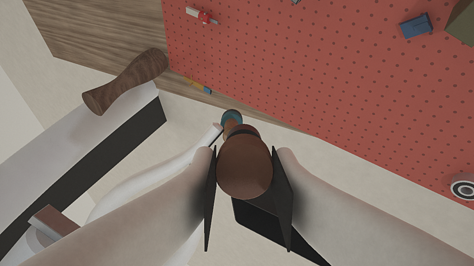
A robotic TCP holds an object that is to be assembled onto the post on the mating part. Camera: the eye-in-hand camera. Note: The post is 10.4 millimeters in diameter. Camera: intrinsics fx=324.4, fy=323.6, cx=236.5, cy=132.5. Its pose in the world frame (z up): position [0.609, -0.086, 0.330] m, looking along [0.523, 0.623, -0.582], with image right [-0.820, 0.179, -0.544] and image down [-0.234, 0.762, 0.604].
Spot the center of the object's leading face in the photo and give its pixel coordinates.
(243, 140)
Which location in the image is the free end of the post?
(230, 136)
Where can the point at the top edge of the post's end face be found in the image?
(230, 129)
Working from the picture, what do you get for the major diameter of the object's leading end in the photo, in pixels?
35
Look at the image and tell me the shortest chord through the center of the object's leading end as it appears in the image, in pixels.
34
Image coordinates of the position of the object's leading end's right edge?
(261, 141)
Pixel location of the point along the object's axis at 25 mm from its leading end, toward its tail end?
(243, 150)
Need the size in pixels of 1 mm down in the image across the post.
1.6
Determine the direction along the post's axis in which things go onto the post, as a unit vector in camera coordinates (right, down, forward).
[0.00, -0.20, 0.98]
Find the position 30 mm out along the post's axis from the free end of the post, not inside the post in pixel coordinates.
(230, 148)
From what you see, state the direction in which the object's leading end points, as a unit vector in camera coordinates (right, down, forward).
[0.02, -0.15, 0.99]
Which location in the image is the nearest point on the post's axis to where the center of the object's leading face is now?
(230, 146)
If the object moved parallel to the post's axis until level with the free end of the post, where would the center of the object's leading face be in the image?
(242, 132)
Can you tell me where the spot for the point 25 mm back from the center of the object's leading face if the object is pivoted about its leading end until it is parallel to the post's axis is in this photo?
(245, 152)
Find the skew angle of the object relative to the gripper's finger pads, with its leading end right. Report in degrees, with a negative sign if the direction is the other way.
1
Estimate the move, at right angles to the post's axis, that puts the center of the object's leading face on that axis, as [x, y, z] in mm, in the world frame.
[5.7, 1.1, 5.4]
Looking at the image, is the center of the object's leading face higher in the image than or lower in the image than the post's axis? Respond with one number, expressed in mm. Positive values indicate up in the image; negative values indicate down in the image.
2.8
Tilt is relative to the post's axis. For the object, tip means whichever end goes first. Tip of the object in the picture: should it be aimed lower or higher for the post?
higher
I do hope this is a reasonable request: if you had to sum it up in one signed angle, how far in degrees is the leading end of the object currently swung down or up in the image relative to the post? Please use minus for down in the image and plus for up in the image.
-3°
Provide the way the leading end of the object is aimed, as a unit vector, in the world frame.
[0.54, 0.50, -0.68]
